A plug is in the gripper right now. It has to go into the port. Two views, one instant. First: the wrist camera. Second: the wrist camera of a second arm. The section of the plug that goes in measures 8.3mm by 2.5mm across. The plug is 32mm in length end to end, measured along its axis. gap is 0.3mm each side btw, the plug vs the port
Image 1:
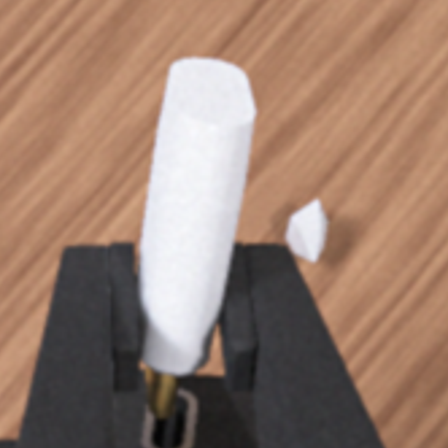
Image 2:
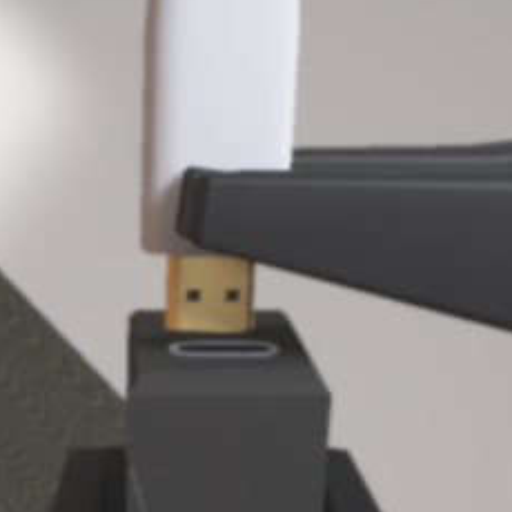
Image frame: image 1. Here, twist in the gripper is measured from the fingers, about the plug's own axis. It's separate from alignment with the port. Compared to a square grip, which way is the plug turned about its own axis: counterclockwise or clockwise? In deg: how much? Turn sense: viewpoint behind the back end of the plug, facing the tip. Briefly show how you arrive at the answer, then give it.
Across its tip, its midline runs from [146, 391] to [172, 393]
Square in the fingers, that would run from [146, 391] to [172, 393]
So it's rolled about 0°
So: 0°
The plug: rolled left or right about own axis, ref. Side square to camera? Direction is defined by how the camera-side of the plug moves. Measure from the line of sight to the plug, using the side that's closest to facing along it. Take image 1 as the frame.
Right
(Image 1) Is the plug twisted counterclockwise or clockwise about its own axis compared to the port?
Counterclockwise
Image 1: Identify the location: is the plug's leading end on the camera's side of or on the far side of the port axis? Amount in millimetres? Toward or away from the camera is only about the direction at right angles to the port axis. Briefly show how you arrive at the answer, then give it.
Image 1: tip at [159, 392], port at [170, 422]
Image 2: tip at [208, 329], port at [223, 349]
Let g be the gap along the axis, d the offset away from image 1's camera, and s the offset to the right in image 1
s ≈ -1.1 mm
In image 1 it looks 2.8 mm out along the axis: 0.79 g + 0.62 d = 2.8
In image 2 it looks -1.5 mm across the axis (right is positive): -0.99 d - 0.16 s = -1.5
Solving: g = 2.2 mm, d = 1.7 mm
So: 1.7 mm to the far side
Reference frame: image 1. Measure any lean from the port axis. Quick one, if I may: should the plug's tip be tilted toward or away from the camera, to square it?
Toward
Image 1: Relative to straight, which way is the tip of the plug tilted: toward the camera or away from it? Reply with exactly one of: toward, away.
away
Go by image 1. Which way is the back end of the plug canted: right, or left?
It's canted right.
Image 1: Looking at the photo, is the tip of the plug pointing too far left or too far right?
It's pointing too far left.
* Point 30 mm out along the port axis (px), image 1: [182, 135]
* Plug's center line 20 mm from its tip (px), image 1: [190, 213]
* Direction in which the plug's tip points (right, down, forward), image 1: [-0.10, 0.81, 0.57]
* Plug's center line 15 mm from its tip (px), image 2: [215, 161]
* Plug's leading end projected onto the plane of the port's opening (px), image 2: [207, 352]
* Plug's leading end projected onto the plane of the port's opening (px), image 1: [158, 410]
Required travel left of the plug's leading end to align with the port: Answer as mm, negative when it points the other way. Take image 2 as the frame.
-1.5
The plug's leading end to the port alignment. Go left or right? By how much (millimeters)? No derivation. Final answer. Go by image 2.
1.5 mm right
